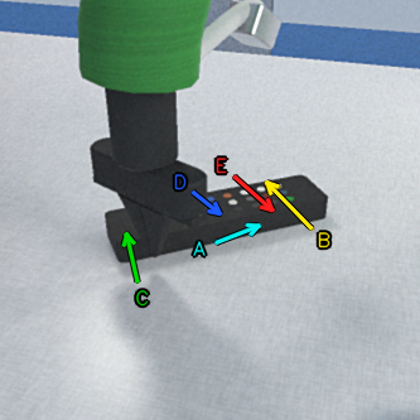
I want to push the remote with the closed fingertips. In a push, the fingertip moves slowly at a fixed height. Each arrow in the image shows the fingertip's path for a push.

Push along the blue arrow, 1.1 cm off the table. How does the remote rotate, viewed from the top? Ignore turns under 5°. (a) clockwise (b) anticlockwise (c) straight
c
